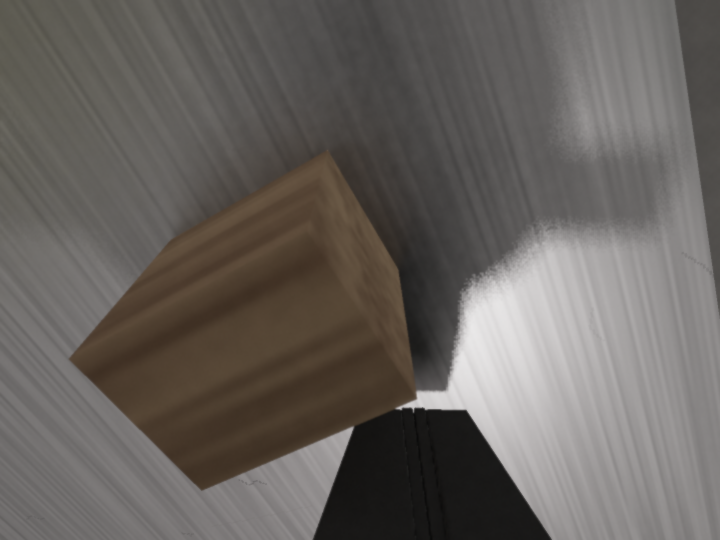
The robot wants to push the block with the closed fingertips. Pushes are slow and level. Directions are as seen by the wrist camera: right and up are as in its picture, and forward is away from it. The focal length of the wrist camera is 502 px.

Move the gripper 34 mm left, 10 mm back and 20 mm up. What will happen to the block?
It slides, and turns clockwise by about 30° (seen from above).

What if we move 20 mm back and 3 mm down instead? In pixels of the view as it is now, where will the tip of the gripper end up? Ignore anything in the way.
(425, 485)
